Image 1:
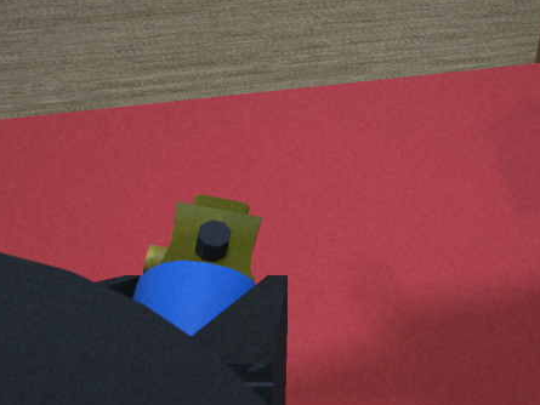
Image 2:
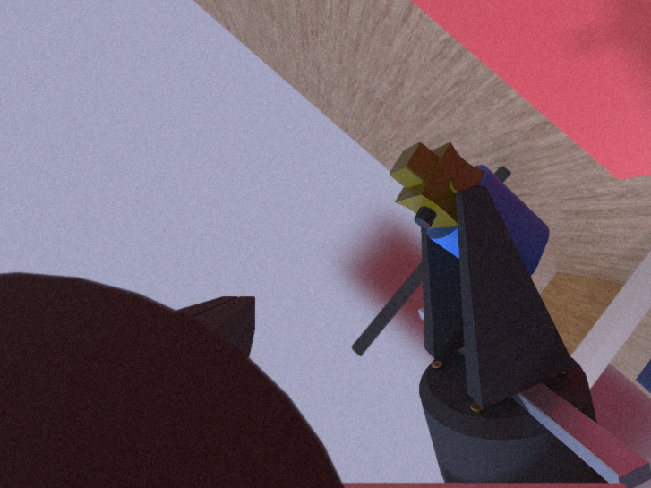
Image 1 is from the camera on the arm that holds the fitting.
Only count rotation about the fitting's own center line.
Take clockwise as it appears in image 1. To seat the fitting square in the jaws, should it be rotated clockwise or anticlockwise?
Anticlockwise
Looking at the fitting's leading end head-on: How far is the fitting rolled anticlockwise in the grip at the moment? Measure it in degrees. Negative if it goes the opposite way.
16
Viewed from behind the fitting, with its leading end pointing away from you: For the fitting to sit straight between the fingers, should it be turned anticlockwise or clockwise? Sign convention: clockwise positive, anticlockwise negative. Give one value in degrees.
-16
